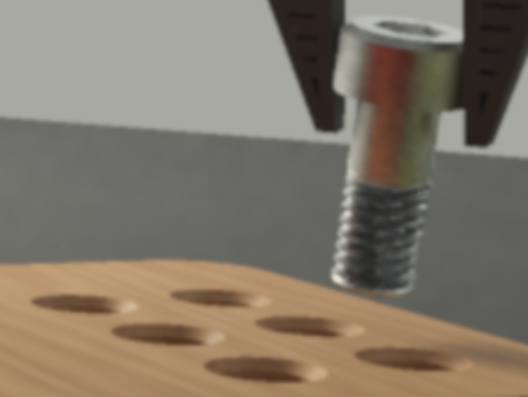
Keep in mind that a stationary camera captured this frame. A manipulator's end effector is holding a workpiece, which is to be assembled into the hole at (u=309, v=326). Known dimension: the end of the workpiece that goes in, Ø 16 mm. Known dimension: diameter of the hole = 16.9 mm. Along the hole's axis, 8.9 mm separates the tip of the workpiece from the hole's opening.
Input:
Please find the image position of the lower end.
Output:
(372, 284)

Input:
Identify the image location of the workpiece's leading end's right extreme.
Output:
(410, 289)

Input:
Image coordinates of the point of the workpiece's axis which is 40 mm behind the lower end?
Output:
(403, 77)

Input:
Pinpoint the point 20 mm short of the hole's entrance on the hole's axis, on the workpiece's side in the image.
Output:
(316, 221)

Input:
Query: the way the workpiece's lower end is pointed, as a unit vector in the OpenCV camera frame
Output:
[-0.12, 0.95, 0.28]

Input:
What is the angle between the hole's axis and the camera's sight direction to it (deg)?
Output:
80°

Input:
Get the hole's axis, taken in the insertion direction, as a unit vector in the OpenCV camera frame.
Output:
[-0.06, 0.99, 0.13]

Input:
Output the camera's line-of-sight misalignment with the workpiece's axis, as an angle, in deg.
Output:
73°

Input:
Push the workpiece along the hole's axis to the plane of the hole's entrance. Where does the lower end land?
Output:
(369, 330)

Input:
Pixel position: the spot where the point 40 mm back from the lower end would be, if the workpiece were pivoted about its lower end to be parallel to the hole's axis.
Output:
(388, 71)

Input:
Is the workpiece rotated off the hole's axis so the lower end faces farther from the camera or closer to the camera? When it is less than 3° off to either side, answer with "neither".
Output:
farther

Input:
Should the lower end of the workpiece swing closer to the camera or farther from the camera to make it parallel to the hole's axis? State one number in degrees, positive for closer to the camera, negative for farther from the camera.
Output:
9

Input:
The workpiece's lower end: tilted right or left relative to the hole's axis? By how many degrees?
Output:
left, 4°

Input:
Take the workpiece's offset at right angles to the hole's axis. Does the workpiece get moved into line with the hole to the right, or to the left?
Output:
left

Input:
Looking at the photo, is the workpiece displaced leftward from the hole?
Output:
No

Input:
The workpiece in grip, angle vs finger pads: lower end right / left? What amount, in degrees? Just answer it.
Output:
left, 7°

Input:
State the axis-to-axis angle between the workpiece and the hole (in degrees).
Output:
10°
